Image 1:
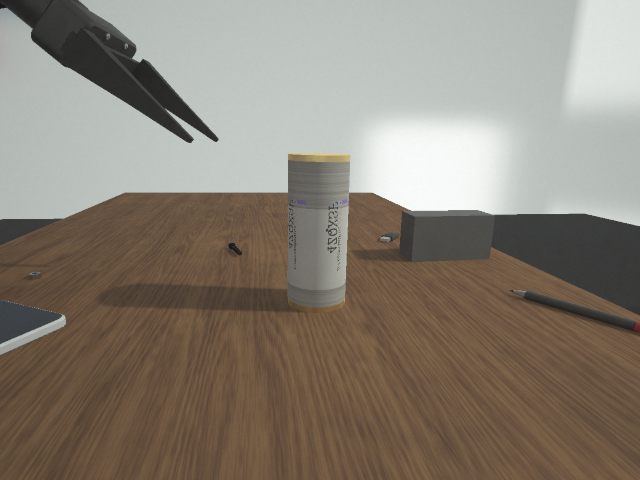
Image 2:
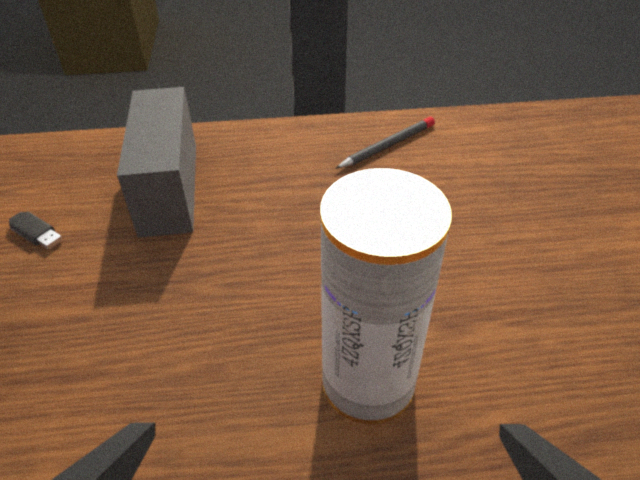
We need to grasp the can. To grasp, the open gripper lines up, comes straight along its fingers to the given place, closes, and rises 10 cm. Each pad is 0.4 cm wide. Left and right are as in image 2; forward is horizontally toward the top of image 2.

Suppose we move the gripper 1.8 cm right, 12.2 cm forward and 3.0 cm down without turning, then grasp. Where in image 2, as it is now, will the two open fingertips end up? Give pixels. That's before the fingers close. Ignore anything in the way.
(262, 210) and (465, 210)

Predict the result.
It's held firmly, and lifts cleanly.
